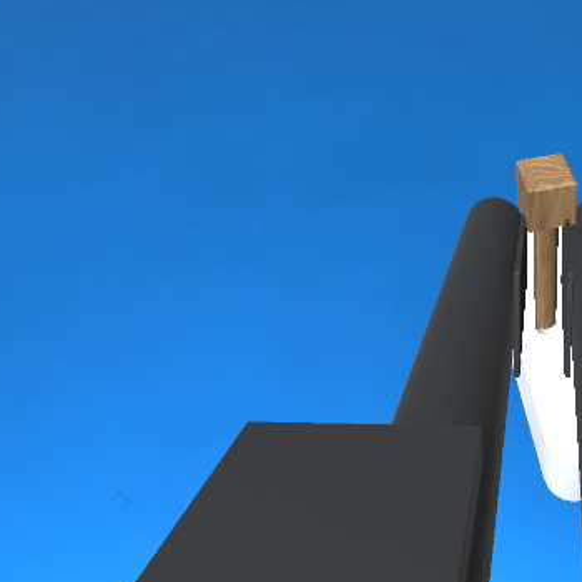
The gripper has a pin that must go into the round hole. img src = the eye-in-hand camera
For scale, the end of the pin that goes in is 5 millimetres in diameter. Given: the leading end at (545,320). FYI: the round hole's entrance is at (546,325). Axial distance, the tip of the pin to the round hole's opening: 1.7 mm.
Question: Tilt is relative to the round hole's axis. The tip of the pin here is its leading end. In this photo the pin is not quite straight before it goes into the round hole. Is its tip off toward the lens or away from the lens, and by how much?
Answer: Toward the lens, 3°
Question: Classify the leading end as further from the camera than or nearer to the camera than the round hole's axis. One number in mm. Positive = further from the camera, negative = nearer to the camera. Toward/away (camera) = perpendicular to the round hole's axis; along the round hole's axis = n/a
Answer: +0.4
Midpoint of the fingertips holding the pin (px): (544,239)
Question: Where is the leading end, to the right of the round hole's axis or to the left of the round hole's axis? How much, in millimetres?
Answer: Left, 0.3 mm
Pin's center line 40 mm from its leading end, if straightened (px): (547,195)
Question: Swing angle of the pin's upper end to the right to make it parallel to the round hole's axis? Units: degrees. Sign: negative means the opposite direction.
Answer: 0
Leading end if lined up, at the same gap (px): (546,321)
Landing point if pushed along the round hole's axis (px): (545,324)
